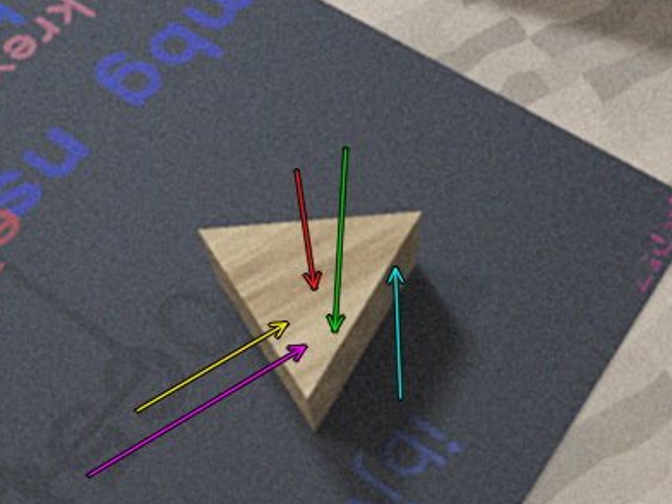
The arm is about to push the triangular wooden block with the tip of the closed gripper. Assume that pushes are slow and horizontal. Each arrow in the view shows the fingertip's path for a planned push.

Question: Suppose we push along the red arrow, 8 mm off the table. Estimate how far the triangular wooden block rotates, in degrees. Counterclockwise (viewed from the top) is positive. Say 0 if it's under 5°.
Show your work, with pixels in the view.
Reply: The push goes from (296, 170) to (314, 287).
In the view, it goes mostly down.
The center of mass is at (313, 299). Projected to the push's height, it's at (314, 308).
The push's line passes through the center of mass.
Pushing down, through the center of mass, slides it with almost no turn.
Answer: 0
